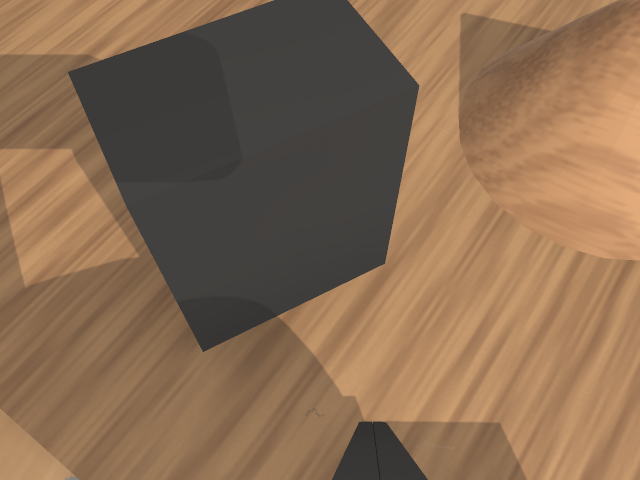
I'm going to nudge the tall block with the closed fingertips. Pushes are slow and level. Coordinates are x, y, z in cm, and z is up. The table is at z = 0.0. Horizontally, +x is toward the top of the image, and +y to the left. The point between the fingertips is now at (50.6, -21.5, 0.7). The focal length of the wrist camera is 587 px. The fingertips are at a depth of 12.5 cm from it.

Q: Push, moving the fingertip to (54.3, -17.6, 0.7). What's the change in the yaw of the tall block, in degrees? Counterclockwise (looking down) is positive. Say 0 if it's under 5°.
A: -27

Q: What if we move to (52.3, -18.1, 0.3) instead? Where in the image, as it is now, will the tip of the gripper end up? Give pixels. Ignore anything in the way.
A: (223, 357)

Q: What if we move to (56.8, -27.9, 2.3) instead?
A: (630, 153)

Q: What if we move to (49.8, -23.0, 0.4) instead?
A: (447, 471)

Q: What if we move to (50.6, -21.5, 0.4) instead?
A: (370, 432)

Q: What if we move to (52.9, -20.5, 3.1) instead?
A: (324, 283)
